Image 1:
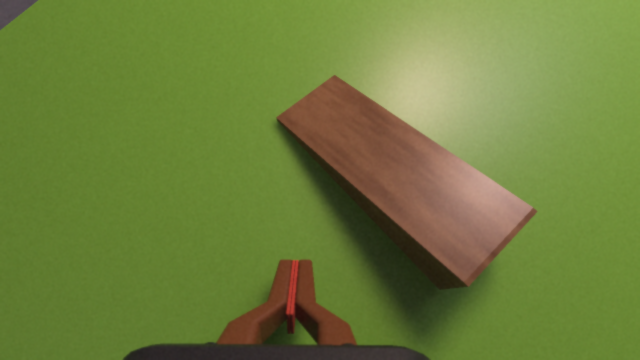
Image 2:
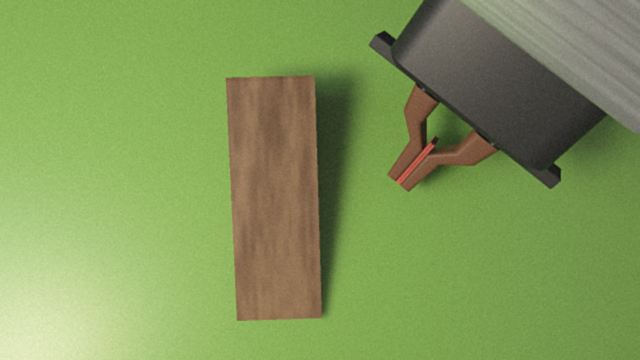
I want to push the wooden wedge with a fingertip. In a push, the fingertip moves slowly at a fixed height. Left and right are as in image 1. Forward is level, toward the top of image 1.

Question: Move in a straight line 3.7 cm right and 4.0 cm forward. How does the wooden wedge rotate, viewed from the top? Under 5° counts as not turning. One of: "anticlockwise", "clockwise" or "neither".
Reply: clockwise
